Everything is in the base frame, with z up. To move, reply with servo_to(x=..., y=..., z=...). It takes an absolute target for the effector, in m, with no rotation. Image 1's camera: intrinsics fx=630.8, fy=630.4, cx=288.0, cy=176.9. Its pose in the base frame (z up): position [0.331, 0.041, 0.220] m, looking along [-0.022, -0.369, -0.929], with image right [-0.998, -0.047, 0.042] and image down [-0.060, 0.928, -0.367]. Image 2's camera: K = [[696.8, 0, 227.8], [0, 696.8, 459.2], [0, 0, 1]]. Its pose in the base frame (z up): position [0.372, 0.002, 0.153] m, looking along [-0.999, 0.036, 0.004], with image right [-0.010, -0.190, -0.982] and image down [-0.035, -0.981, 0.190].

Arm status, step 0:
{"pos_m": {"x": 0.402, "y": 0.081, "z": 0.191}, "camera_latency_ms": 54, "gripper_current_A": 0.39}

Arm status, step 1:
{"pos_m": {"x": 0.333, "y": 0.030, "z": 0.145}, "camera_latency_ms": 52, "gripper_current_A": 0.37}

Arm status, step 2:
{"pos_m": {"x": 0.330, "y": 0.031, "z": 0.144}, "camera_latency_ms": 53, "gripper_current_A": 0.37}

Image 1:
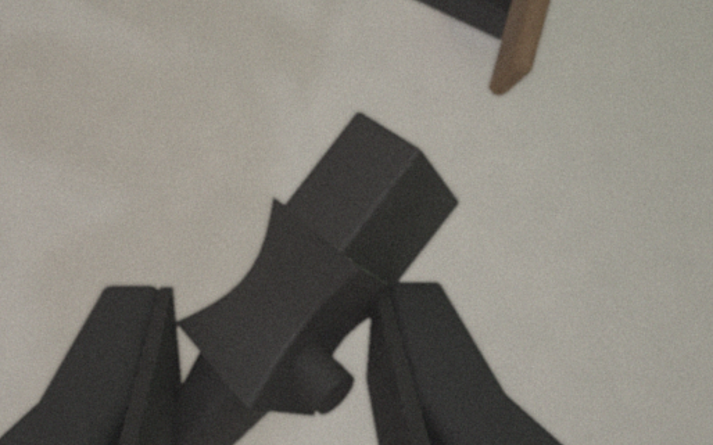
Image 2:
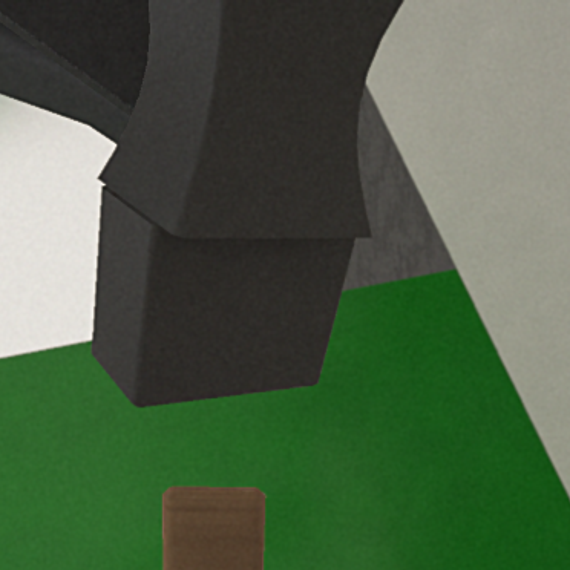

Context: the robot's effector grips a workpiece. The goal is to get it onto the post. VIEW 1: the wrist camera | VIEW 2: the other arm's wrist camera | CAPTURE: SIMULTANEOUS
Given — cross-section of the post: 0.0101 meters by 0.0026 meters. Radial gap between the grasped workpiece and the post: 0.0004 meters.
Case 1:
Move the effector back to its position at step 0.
servo_to(x=0.402, y=0.081, z=0.191)
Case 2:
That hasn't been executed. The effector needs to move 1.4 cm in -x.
servo_to(x=0.316, y=0.031, z=0.144)
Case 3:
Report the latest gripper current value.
0.37 A
